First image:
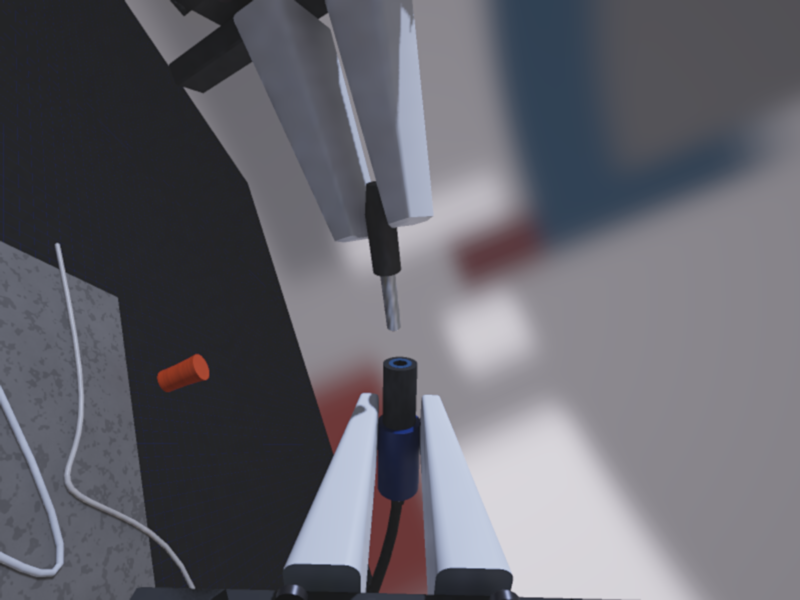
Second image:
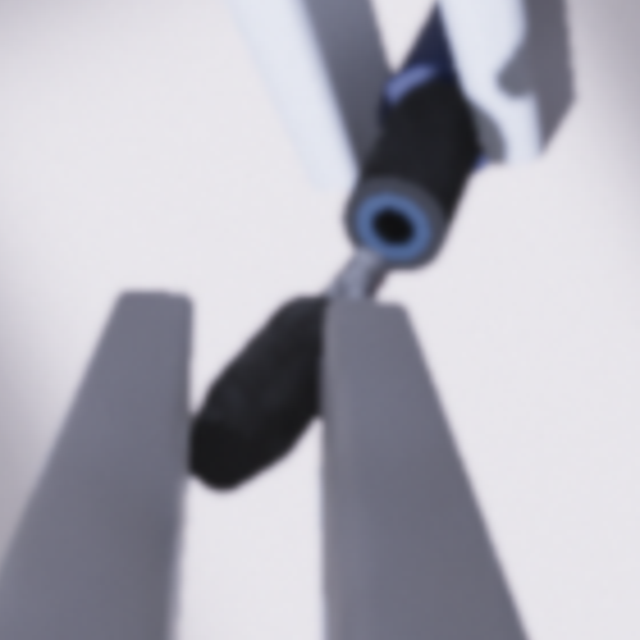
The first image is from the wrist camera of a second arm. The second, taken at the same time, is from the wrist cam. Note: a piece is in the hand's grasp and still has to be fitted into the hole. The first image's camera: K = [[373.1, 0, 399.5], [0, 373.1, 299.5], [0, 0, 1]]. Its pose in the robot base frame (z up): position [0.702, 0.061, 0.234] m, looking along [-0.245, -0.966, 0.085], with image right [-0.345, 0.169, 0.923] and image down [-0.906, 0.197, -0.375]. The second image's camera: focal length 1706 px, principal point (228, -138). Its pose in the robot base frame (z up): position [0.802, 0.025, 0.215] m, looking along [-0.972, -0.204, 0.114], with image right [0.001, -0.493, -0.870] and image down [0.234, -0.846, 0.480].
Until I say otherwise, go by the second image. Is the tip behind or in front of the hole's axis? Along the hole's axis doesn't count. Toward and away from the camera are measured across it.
In front

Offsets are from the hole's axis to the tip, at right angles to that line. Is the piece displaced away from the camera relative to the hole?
No

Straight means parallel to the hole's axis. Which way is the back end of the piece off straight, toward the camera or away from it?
Toward the camera, by 16°.

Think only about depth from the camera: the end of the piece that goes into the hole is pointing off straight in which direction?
Away from the camera

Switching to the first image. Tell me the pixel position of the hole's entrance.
(400, 363)

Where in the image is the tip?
(394, 328)

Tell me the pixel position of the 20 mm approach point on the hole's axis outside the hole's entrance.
(401, 297)

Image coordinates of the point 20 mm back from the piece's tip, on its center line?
(386, 263)

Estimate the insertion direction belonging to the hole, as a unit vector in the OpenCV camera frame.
[-0.02, 0.97, 0.24]

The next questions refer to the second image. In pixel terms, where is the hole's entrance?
(393, 226)

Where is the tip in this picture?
(368, 269)

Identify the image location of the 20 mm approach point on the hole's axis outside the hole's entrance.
(331, 360)

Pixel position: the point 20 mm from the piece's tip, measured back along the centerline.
(305, 349)

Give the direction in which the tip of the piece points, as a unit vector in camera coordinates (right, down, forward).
[0.31, -0.07, 0.95]

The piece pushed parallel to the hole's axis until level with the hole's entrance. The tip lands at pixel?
(402, 196)

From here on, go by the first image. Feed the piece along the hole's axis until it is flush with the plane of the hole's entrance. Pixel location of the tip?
(393, 367)

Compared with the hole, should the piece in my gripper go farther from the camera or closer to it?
It should go farther from the camera.

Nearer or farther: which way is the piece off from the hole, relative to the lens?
Nearer
